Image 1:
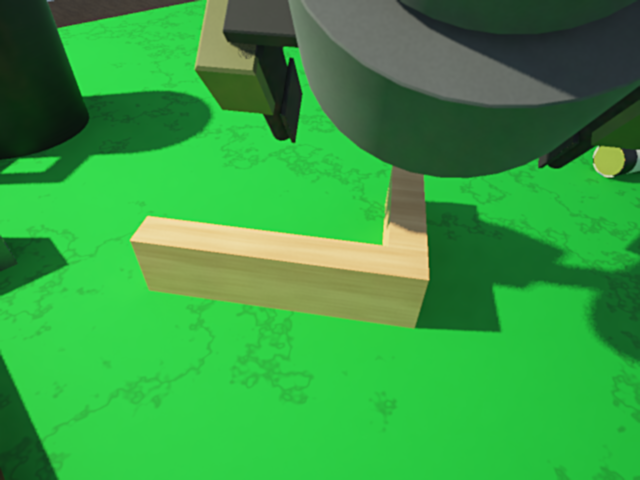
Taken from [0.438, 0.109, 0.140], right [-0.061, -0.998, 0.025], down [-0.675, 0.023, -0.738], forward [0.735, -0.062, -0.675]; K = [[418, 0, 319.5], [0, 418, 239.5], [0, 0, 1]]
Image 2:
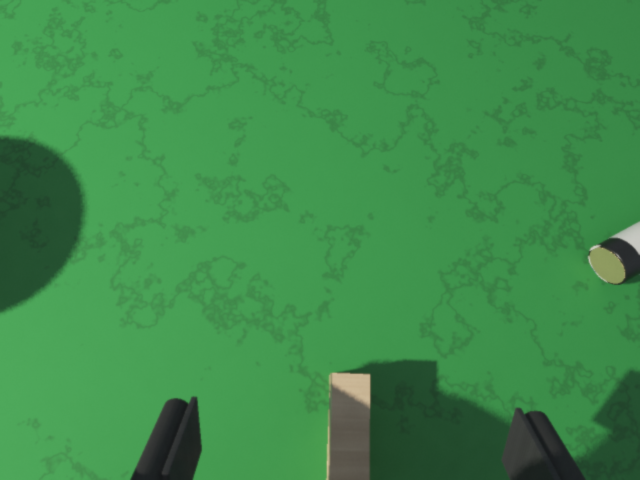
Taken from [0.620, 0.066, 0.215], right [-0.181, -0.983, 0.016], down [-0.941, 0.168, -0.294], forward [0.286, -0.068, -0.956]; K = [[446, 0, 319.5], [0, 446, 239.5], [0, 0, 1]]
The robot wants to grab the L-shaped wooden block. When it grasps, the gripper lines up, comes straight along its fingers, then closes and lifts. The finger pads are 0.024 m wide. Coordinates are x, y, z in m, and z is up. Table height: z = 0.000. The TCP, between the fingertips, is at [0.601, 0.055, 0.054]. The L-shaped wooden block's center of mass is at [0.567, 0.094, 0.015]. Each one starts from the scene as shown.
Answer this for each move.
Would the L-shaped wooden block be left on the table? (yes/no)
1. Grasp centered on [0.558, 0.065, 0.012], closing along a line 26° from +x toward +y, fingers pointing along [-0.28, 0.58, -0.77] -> no
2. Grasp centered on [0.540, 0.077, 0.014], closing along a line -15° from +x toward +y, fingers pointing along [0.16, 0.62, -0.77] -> yes
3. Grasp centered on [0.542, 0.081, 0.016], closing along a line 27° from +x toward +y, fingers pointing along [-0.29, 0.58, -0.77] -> no
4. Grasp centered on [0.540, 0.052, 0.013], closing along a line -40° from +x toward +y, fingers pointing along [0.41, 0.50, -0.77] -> yes
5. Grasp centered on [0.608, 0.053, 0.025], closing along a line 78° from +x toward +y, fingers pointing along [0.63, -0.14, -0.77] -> no
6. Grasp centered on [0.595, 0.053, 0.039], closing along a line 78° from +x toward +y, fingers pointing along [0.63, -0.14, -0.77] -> yes
